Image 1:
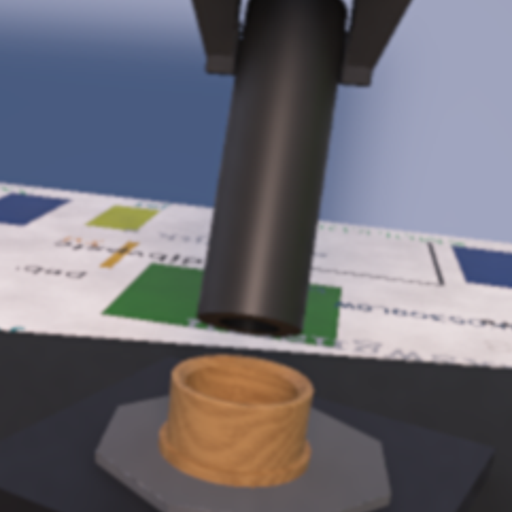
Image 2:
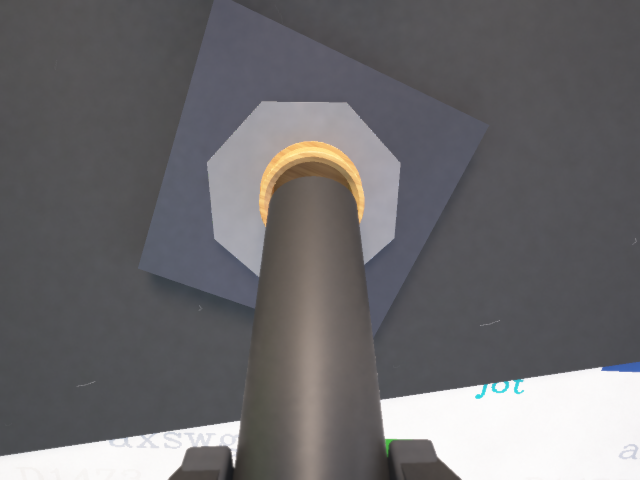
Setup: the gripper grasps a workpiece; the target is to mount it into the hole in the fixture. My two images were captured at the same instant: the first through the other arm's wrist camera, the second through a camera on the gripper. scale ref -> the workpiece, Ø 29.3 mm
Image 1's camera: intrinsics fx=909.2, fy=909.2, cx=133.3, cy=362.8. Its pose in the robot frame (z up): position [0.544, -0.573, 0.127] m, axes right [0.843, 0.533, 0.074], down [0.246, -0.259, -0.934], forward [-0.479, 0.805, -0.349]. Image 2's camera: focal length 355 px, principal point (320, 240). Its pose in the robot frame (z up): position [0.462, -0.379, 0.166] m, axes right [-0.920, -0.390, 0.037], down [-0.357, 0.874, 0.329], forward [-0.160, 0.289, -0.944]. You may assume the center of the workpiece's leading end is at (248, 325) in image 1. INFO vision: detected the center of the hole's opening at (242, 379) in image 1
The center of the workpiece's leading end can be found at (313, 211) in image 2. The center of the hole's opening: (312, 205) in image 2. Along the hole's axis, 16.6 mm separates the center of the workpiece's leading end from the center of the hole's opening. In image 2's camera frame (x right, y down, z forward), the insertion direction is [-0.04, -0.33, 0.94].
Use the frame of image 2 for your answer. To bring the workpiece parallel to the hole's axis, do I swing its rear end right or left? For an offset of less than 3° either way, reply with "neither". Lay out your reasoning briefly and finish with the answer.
Tip at (313, 211)
50 mm back along its center line: (312, 357)
If it were straight, that would be at (317, 276)
The difference has a component of 5.2 px left
At about 4.62 px/mm, that's 5.2 / 4.62 = 1.1 mm
Its rear end leans asin(1.1 / 50) = 1° that way, so its tip points right
Answer: neither

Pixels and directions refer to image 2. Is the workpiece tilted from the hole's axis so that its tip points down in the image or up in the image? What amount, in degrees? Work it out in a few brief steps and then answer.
Tip at (313, 211)
50 mm back along its center line: (312, 357)
If it were straight, that would be at (317, 276)
The difference has a component of 95.5 px down in the image
At about 4.02 px/mm, that's 95.5 / 4.02 = 23.8 mm
Its rear end leans asin(23.8 / 50) = 28° that way, so its tip points up in the image
Answer: up, 28°

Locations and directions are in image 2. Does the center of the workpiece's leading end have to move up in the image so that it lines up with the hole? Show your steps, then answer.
Tip at (313, 211), hole at (312, 205)
Gap along the axis ≈ 16.6 mm
Pushed straight in, it lands at (312, 200)
Its miss has a component of 4.7 px up in the image
Scale that way ≈ 2.61 px/mm
Offset = 4.7 / 2.61 = 1.8 mm
Answer: no
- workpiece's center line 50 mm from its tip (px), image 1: (275, 152)
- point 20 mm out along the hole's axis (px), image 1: (250, 311)
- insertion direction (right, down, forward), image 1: [-0.07, 0.93, 0.35]
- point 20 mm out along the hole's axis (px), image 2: (313, 220)
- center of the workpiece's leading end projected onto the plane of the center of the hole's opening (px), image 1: (241, 381)
